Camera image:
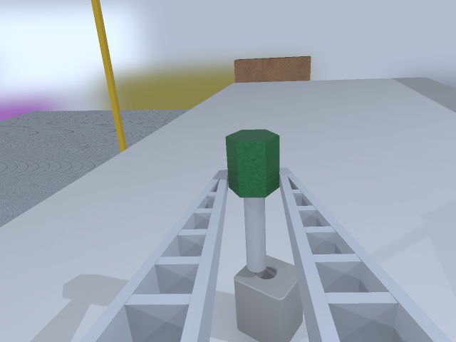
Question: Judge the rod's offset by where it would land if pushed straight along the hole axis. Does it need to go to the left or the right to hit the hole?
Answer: right
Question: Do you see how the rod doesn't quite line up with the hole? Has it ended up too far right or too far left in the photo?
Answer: It's ended up too far left.
